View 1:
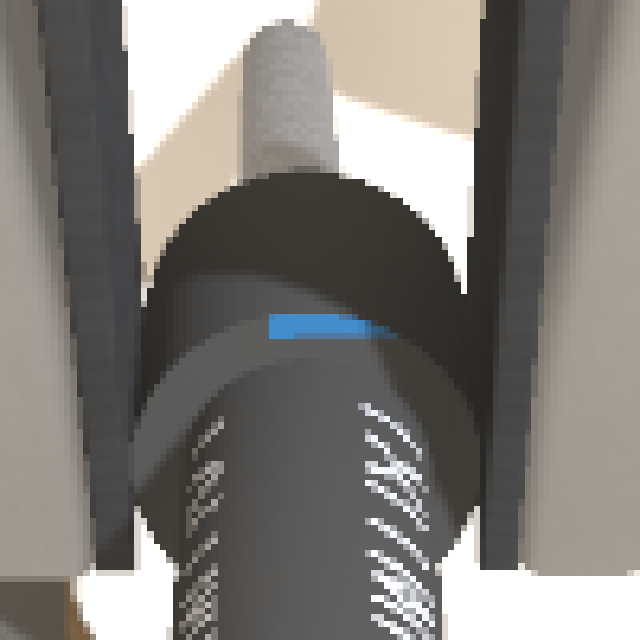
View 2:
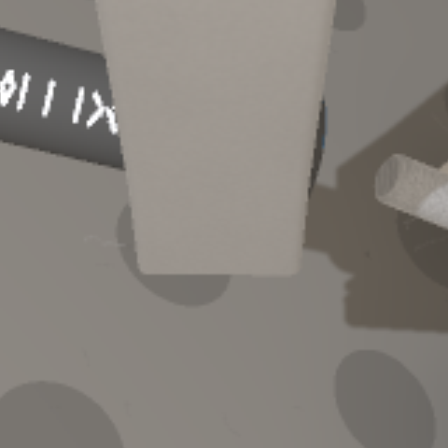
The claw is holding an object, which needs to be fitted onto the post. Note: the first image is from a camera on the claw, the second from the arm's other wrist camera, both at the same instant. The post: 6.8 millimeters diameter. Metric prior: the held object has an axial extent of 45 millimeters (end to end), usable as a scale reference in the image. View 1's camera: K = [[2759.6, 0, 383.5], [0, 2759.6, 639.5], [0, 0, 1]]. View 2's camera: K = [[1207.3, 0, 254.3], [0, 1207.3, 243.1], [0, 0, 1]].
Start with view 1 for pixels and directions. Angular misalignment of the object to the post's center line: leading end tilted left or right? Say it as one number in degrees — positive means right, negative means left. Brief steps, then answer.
Leading end at (305, 315)
30 mm back along its center line: (307, 592)
If it were straight, that would be at (315, 483)
The difference has a component of 8.3 px left
At about 20.75 px/mm, that's 8.3 / 20.75 = 0.4 mm
Its tail end leans asin(0.4 / 30) = 1° that way, so its leading end points right
Answer: 1
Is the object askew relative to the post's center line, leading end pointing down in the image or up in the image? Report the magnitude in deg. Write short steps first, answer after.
Leading end at (305, 315)
30 mm back along its center line: (307, 592)
If it were straight, that would be at (315, 483)
The difference has a component of 112.5 px down in the image
At about 19.51 px/mm, that's 112.5 / 19.51 = 5.8 mm
Its tail end leans asin(5.8 / 30) = 11° that way, so its leading end points up in the image
Answer: up, 11°
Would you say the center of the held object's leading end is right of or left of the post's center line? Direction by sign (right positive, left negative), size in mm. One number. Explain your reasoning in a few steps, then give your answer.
Leading end at (305, 315), post at (292, 225)
Gap along the axis ≈ 12.4 mm
Pushed straight on, it lands at (302, 262)
Its miss has a component of 9.6 px right
Scale that way ≈ 16.2 px/mm
Offset = 9.6 / 16.2 = 0.6 mm
Answer: 0.6
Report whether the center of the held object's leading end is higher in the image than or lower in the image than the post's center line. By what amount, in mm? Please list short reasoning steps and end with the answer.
Leading end at (305, 315), post at (292, 225)
Gap along the axis ≈ 12.4 mm
Pushed straight on, it lands at (302, 262)
Its miss has a component of 36.9 px down in the image
Scale that way ≈ 15.87 px/mm
Offset = 36.9 / 15.87 = 2.3 mm
Answer: lower, 2.3 mm
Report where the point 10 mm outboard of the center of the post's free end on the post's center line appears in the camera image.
(294, 266)
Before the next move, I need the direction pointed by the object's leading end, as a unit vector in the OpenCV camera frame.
[-0.03, -0.55, 0.84]
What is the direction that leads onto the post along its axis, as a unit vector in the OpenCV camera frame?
[-0.04, -0.38, 0.93]
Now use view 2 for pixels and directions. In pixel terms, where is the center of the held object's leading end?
(298, 158)
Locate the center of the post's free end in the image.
(386, 176)
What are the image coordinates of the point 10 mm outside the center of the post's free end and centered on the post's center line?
(323, 151)
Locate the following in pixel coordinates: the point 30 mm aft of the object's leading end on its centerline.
(67, 101)
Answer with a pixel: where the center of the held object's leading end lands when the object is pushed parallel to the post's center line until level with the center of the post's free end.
(376, 189)
